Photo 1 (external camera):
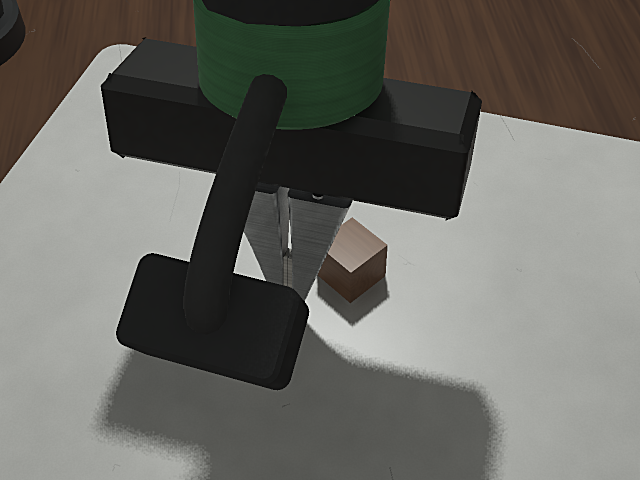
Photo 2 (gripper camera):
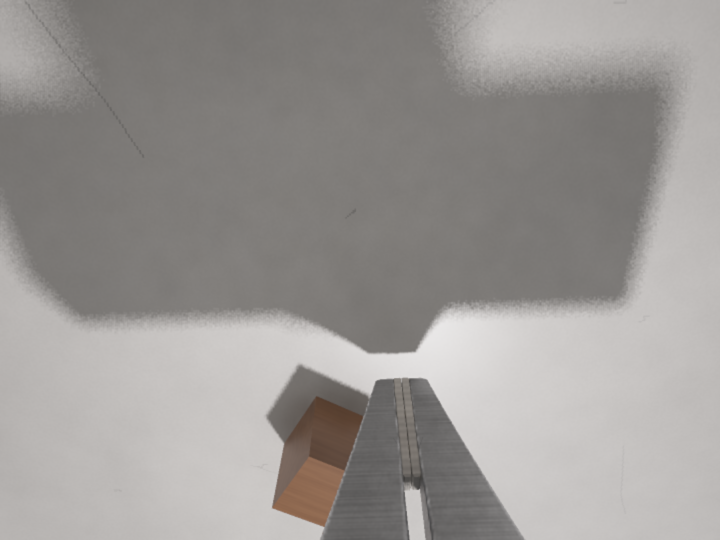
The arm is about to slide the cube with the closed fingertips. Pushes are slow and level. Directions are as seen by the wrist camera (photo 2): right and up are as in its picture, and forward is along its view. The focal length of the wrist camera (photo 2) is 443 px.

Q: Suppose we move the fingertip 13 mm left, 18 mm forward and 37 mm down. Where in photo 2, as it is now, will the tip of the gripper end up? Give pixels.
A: (357, 478)

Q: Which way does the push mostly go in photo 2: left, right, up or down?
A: down

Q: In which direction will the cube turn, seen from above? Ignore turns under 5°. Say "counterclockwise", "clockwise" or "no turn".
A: clockwise
